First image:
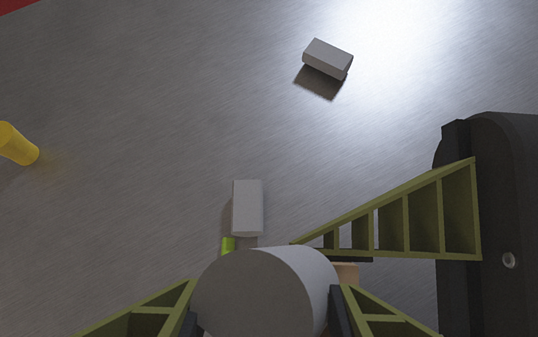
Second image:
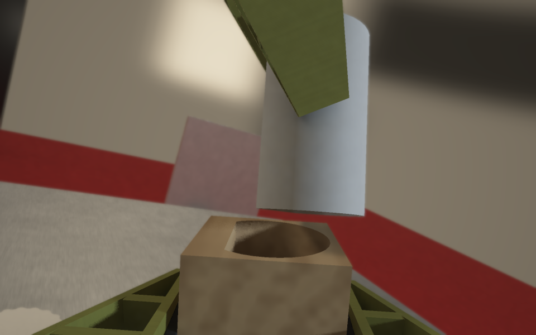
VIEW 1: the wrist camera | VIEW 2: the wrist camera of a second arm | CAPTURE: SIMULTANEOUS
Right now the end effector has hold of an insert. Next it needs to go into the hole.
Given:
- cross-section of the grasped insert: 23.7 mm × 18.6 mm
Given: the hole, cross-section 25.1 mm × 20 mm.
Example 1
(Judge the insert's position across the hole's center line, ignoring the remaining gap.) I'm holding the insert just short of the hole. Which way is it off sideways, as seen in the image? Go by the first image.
Left.
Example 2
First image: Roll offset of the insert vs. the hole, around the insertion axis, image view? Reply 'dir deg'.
cw 29
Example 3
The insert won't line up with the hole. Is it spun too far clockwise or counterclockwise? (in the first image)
It's spun 29° too far clockwise.
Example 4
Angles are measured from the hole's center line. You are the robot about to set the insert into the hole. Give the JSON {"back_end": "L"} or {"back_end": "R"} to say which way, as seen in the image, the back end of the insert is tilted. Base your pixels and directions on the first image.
{"back_end": "L"}
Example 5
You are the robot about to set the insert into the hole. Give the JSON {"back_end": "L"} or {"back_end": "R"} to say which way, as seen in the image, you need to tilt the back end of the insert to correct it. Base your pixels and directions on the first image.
{"back_end": "R"}
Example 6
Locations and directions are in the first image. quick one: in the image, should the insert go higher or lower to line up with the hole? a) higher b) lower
b
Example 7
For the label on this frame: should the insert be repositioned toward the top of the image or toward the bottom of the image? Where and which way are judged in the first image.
Bottom
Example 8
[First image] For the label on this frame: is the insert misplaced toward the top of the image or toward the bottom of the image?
Top
